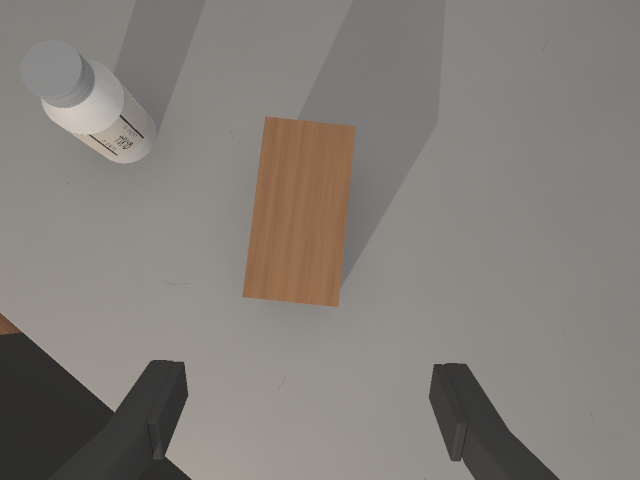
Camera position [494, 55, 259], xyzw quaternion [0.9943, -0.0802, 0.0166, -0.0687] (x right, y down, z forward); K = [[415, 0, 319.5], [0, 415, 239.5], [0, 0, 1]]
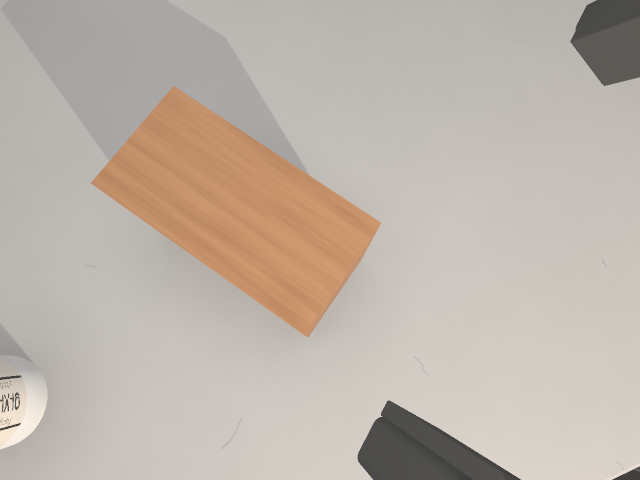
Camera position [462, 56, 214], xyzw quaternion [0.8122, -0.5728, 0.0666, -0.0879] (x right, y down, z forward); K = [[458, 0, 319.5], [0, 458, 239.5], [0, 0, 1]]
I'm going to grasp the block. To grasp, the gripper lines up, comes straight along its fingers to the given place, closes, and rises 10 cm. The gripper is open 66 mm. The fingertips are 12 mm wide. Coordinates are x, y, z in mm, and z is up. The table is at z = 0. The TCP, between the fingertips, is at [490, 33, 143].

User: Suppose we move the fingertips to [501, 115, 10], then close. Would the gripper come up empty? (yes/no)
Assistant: no

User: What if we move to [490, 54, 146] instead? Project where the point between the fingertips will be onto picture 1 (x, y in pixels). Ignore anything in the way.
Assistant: [297, 301]

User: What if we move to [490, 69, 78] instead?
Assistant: [297, 268]

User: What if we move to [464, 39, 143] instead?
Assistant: [209, 375]
